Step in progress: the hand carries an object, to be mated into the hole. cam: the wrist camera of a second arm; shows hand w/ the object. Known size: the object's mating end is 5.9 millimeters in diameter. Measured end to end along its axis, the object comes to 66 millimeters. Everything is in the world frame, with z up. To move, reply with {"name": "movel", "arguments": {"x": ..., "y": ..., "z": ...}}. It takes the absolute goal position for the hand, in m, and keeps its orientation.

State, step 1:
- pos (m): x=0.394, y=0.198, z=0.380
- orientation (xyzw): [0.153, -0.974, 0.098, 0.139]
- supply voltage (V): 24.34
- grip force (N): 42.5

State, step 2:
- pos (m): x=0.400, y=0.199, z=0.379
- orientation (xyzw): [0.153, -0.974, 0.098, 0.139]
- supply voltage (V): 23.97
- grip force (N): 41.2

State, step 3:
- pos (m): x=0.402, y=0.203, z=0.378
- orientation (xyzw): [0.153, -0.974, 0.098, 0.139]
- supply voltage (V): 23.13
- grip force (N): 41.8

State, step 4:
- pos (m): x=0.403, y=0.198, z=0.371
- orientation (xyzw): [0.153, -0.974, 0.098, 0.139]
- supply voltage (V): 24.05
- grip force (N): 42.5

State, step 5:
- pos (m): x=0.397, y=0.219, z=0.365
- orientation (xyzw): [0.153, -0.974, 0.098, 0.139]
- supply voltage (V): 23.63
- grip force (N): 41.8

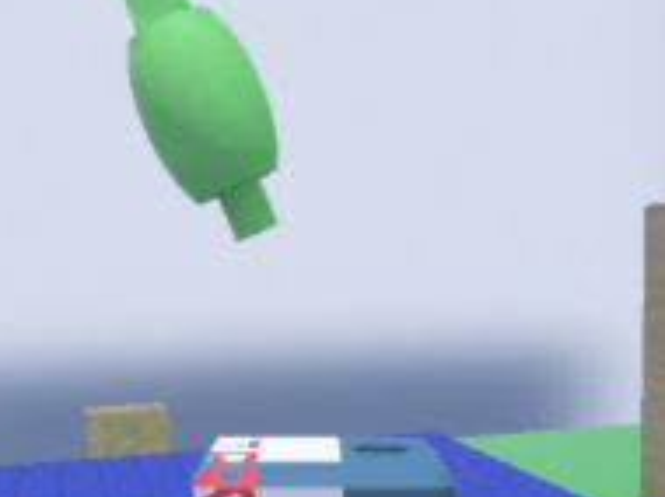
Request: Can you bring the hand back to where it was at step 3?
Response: {"name": "movel", "arguments": {"x": 0.402, "y": 0.203, "z": 0.378}}
